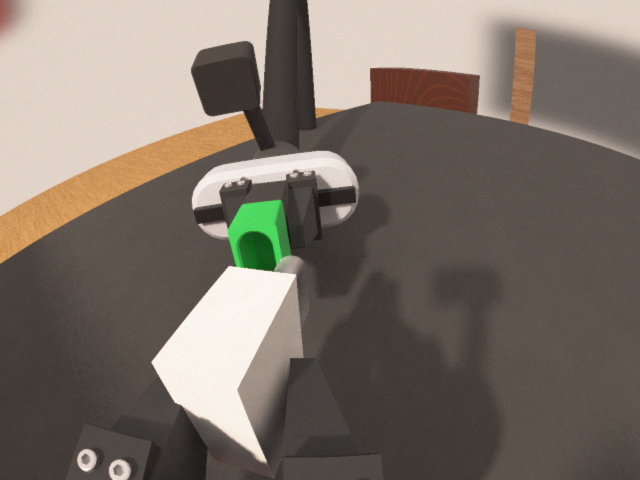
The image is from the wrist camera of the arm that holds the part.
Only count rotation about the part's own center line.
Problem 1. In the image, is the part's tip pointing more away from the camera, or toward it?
Away
